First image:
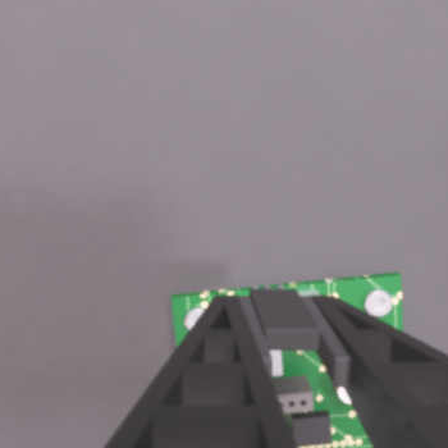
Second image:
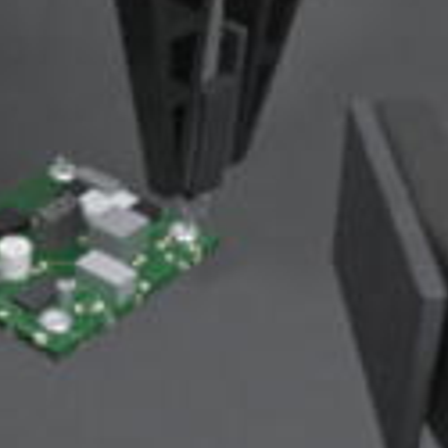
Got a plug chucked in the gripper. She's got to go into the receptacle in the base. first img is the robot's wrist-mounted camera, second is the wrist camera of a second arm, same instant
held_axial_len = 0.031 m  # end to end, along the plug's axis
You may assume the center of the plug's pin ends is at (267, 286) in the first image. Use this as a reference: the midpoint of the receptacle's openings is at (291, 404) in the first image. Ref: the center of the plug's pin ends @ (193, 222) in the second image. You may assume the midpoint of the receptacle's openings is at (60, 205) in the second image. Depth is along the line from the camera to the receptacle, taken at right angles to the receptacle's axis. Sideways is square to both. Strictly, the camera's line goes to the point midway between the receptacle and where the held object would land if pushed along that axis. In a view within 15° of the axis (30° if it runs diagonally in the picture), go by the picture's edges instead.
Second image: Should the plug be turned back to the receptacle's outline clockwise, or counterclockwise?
counterclockwise
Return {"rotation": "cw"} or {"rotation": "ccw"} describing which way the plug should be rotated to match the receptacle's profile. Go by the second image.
{"rotation": "ccw"}
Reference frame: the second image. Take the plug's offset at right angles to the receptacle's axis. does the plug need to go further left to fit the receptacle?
yes
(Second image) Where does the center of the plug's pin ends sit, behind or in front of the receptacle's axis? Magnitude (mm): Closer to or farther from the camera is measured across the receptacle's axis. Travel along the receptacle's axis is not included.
In front, 15 mm
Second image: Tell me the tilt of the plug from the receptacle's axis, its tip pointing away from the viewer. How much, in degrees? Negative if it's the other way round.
1.7
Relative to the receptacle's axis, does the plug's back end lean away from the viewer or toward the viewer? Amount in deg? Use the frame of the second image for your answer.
Toward, 1.7 degrees
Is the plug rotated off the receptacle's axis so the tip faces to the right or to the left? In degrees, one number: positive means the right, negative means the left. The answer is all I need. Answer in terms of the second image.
-3.2
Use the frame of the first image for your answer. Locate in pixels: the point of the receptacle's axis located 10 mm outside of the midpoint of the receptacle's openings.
(300, 428)
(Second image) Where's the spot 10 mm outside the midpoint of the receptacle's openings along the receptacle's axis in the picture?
(61, 163)
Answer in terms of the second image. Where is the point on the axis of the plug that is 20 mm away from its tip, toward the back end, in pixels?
(207, 134)
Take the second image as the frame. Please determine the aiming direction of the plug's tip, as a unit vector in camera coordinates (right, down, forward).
[-0.07, 0.84, 0.53]
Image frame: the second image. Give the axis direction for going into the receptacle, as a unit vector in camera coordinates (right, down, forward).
[-0.02, 0.86, 0.51]
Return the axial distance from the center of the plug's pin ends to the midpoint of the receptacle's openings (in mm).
8 mm
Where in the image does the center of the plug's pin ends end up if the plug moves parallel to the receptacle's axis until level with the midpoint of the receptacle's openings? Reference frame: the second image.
(190, 255)
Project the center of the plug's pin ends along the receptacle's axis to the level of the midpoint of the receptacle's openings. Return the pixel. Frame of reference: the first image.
(261, 274)
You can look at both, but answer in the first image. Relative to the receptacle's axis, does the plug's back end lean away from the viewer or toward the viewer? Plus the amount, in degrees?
Toward, 3.6 degrees
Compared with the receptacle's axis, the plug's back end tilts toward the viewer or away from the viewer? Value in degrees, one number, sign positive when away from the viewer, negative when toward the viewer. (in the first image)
-3.6
